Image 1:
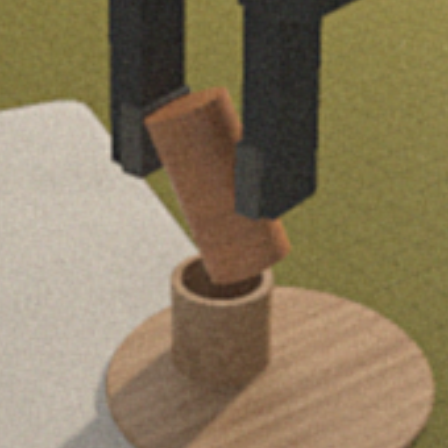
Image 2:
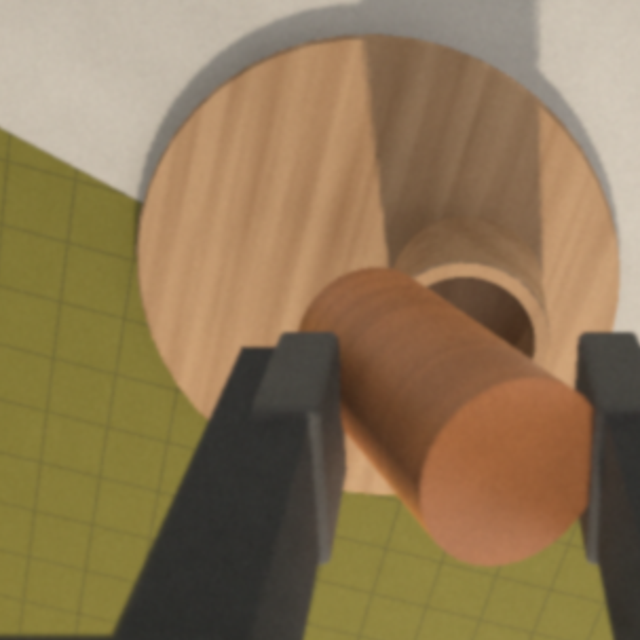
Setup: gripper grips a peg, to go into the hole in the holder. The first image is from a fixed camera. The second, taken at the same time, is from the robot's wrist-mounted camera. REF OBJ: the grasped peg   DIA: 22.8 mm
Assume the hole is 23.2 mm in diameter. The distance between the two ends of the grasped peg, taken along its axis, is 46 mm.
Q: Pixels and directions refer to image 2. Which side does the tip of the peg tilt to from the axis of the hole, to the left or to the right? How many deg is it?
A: 25.6° left
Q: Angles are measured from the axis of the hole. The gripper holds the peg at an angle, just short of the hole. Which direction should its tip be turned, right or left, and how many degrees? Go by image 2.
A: Right, 25.6 degrees
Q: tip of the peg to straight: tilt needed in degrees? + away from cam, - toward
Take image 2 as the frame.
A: -6.6°
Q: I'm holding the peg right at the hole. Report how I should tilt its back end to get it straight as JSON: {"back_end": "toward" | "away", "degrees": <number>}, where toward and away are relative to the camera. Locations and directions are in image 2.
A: {"back_end": "away", "degrees": 6.6}
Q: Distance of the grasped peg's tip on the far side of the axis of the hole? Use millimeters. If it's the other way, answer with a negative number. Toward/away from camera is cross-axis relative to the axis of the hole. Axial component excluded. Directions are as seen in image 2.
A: -3.6
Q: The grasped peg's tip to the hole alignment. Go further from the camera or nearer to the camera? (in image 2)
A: further
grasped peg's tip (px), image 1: (250, 262)
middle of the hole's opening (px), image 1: (221, 276)
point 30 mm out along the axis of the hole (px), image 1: (222, 181)
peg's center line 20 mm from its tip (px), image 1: (222, 194)
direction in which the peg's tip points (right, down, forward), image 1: [0.37, 0.92, 0.11]
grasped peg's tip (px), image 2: (369, 341)
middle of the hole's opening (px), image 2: (464, 343)
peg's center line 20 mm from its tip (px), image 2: (422, 389)
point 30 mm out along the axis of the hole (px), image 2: (460, 430)
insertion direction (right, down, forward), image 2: [0.02, -0.42, 0.91]
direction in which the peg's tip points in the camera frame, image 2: [-0.42, -0.35, 0.84]
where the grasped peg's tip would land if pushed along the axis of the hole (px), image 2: (378, 310)
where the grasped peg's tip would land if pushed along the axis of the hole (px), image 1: (250, 303)
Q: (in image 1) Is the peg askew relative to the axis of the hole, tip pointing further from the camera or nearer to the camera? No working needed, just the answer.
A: nearer
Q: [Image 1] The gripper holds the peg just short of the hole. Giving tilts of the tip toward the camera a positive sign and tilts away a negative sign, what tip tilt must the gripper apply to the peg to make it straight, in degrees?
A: -14.5°
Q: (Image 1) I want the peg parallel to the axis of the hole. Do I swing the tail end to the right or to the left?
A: right
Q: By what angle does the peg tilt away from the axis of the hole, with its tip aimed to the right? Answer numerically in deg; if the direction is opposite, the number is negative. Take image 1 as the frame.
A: 22.2
